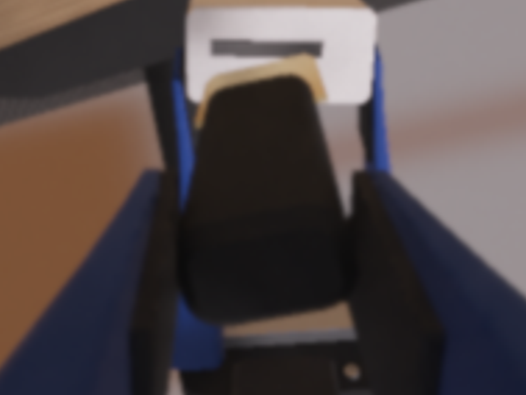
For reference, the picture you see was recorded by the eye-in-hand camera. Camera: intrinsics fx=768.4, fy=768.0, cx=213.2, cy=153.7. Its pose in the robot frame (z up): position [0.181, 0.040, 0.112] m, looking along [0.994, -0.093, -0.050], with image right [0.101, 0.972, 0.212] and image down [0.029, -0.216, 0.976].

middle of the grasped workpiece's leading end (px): (260, 65)
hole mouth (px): (266, 48)
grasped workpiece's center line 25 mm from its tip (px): (261, 93)
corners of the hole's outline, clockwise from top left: (209, 39), (323, 40), (322, 58), (209, 57)
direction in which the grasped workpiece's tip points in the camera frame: [0.05, -0.34, 0.94]
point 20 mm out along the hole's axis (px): (270, 67)
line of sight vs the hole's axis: 12°
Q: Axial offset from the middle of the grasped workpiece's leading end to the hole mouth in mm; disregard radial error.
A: Hard to tell when looking along the axis: probably 0 to 21 mm. A side view would help.
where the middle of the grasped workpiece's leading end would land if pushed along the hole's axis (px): (258, 51)
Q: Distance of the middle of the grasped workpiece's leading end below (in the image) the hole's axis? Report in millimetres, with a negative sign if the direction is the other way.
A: 0.7
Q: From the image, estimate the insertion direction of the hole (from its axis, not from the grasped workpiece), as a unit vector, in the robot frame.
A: [0.93, 0.00, -0.38]
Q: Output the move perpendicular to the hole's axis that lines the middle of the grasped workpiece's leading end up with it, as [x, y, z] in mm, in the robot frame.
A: [-0.1, 2.2, -0.2]
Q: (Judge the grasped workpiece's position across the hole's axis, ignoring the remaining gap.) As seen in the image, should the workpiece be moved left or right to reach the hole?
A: Right
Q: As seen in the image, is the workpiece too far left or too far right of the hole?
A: Too far left
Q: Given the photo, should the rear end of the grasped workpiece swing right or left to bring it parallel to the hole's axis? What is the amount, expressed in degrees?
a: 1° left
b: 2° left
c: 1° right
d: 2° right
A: d
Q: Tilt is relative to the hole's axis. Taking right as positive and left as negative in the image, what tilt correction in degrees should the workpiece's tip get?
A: -2°
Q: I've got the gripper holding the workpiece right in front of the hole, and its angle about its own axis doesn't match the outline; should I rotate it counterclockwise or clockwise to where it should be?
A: Rotate it 14° clockwise.
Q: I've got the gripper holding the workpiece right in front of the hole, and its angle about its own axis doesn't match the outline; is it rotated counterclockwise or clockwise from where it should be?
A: It's rotated 14° counterclockwise from where it should be.
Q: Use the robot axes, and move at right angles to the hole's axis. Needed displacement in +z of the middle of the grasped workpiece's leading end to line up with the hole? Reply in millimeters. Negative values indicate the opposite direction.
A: -0.2
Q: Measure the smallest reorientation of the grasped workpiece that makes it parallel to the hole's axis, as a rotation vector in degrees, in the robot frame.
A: [-1, 1, -2]
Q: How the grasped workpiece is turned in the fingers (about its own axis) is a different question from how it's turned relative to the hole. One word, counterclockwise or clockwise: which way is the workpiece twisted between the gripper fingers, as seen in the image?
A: counterclockwise
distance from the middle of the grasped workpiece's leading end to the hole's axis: 2.2 mm
